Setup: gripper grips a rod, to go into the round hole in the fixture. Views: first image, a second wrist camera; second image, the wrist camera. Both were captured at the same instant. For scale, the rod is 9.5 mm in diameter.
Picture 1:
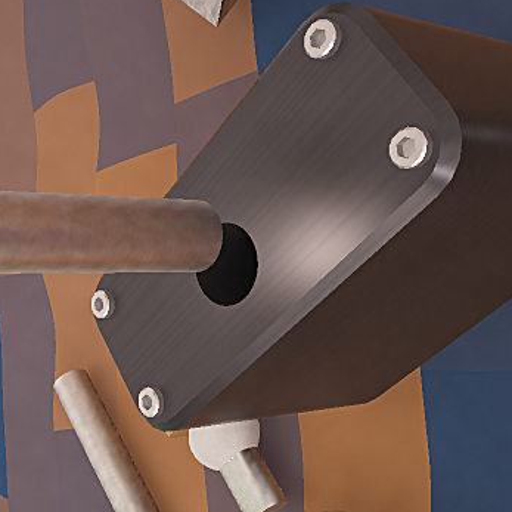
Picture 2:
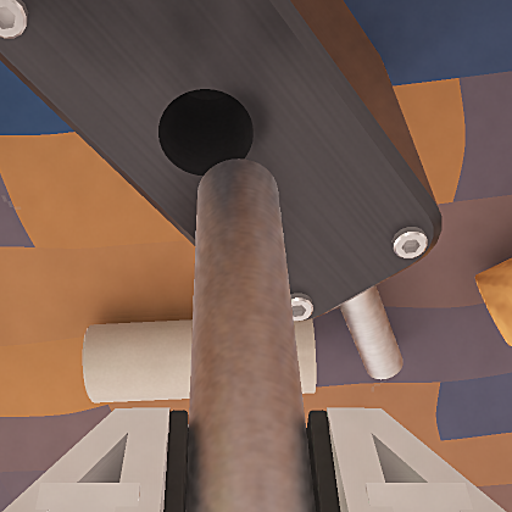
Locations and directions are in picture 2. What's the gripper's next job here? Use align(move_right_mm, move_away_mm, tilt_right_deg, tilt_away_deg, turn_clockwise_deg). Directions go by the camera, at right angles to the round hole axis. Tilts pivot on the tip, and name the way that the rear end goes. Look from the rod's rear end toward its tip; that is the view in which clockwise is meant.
align(-3.8, -3.1, 0, 2, 0)
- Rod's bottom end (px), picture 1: (196, 236)
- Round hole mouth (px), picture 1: (225, 264)
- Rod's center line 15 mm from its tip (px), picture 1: (105, 234)
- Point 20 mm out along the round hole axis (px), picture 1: (115, 265)
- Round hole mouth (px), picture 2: (205, 134)
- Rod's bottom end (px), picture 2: (237, 195)
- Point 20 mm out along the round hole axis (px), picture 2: (203, 231)
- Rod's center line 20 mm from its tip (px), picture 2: (242, 305)
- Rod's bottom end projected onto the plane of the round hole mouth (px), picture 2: (236, 156)
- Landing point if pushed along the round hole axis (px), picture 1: (242, 236)
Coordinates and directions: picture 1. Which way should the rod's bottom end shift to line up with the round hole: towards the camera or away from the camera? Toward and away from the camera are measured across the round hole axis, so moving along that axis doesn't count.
Away
